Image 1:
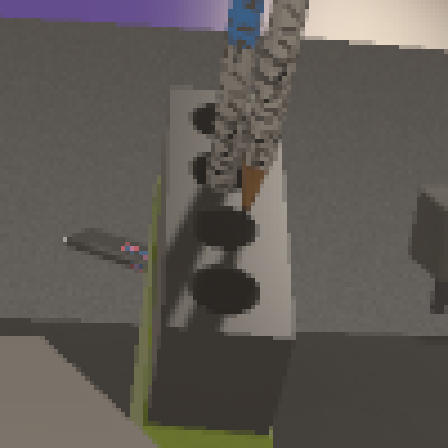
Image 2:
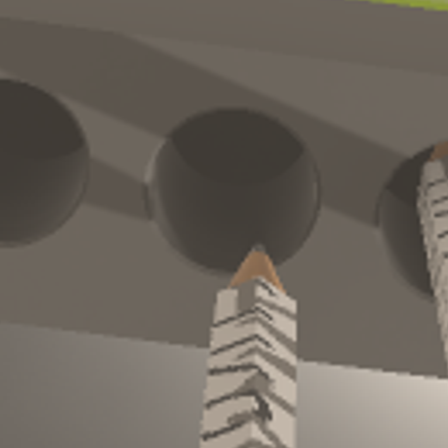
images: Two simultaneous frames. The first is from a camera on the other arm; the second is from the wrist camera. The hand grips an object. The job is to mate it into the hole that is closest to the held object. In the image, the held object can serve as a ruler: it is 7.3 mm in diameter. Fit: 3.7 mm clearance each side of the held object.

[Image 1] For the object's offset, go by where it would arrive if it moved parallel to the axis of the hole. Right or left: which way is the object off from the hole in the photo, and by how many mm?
Right, 4.2 mm
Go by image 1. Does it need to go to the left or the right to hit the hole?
left
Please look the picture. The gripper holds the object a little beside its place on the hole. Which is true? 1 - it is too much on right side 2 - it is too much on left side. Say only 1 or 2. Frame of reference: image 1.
1
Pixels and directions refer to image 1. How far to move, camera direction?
3.4 mm toward the camera.
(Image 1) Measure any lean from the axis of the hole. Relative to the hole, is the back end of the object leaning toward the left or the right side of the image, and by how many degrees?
Toward the right side, 2 degrees
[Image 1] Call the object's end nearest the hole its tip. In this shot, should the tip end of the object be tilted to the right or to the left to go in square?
It should be tilted to the right.
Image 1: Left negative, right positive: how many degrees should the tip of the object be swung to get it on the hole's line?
2°
